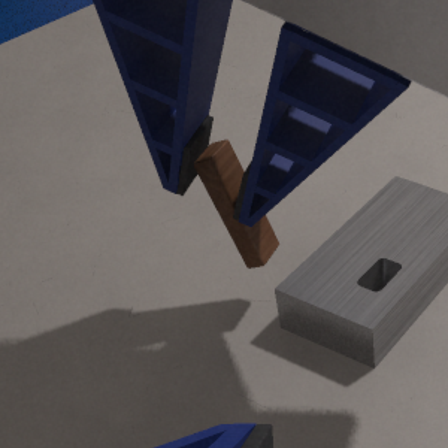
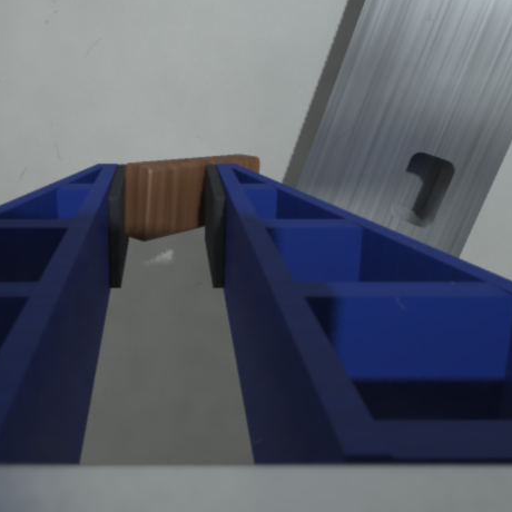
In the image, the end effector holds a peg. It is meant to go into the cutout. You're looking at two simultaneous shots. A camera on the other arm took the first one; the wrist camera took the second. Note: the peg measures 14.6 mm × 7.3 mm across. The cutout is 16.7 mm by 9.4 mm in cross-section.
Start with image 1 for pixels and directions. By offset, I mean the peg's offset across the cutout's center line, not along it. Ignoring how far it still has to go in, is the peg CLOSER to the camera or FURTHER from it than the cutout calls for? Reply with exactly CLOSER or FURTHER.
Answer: FURTHER
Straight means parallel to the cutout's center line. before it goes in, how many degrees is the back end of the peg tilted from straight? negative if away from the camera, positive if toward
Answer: -13°
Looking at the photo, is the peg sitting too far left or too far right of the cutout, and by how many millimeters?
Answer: Too far left, 38.0 mm
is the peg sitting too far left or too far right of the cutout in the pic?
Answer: too far left
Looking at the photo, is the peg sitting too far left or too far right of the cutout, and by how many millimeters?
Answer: Too far left, 38.0 mm
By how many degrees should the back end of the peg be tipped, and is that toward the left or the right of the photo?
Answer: 17°, toward the right.
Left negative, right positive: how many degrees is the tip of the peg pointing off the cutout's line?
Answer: 17°
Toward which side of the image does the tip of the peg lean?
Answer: Right
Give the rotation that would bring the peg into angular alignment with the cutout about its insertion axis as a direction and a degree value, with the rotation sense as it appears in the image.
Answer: clockwise 17 deg
